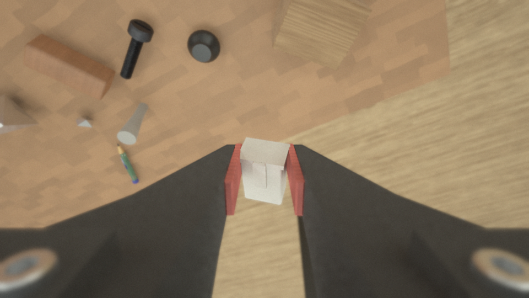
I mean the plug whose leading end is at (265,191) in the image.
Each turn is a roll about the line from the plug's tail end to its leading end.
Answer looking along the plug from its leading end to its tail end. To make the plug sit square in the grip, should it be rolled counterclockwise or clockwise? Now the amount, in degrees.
15° clockwise
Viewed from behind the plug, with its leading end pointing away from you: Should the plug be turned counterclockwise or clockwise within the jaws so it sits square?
Counterclockwise
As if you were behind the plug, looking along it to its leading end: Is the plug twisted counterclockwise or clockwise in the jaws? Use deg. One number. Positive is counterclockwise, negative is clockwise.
-15
